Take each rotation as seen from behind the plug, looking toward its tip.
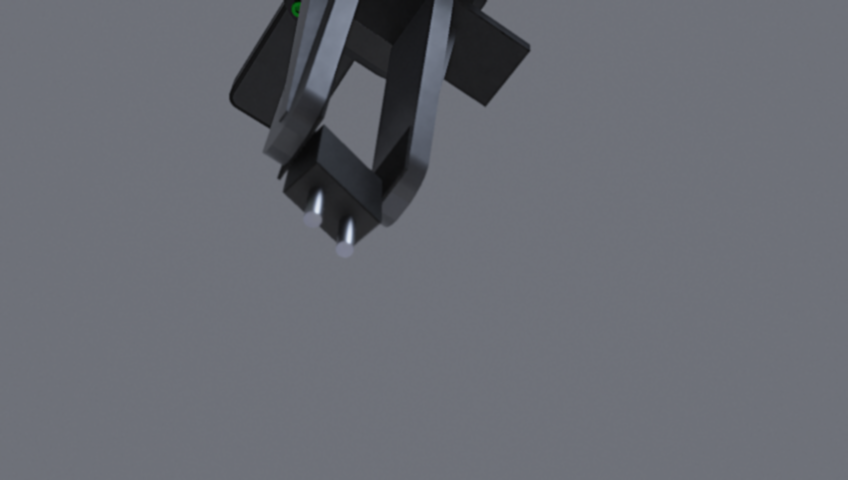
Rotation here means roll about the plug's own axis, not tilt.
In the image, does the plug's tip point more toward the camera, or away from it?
Toward
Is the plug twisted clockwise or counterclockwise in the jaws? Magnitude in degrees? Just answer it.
13 deg counterclockwise
